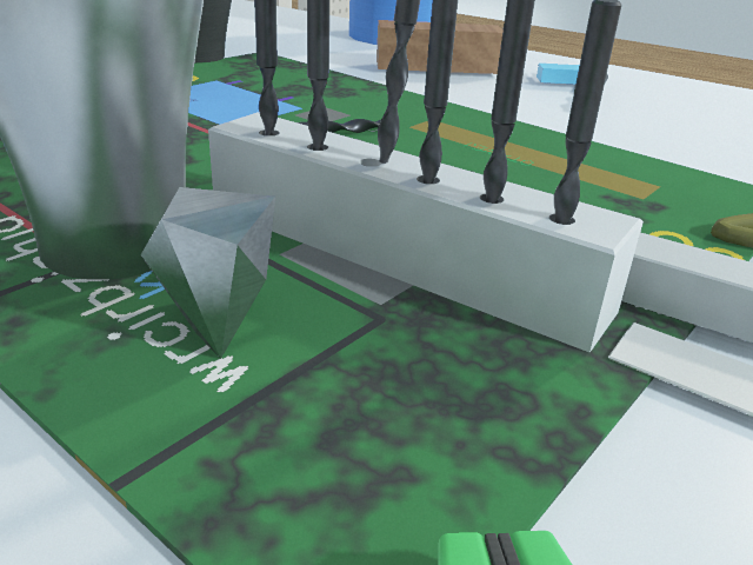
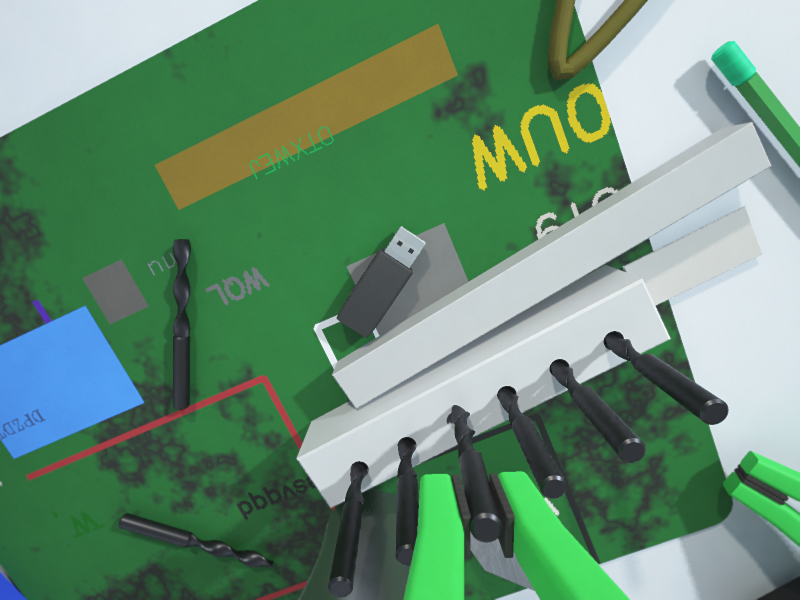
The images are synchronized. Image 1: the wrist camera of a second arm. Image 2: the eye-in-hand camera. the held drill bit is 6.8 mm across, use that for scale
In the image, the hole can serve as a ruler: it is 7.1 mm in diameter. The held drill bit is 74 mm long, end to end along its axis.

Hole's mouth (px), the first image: [370, 162]
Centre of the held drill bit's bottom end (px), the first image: [384, 160]
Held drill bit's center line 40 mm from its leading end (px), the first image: [404, 26]
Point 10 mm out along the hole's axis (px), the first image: [372, 131]
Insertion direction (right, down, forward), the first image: [-0.05, 0.86, 0.51]
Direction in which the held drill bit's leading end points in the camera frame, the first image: [-0.14, 0.89, 0.43]
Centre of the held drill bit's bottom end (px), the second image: [459, 411]
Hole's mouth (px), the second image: [456, 420]
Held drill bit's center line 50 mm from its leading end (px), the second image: [474, 475]
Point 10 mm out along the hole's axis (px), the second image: [459, 434]
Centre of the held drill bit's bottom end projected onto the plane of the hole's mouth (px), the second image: [459, 410]
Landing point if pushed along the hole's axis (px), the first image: [383, 162]

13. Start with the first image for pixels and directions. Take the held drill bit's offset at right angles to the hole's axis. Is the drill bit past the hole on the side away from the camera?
Yes

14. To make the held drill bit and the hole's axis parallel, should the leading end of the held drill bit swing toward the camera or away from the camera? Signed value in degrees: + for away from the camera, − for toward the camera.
5

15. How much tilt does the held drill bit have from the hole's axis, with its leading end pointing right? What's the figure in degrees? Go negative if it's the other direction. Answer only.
-5

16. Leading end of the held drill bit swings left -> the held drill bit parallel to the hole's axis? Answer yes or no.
No

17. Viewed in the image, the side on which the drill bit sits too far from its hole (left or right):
Right

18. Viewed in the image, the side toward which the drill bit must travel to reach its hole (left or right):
Left
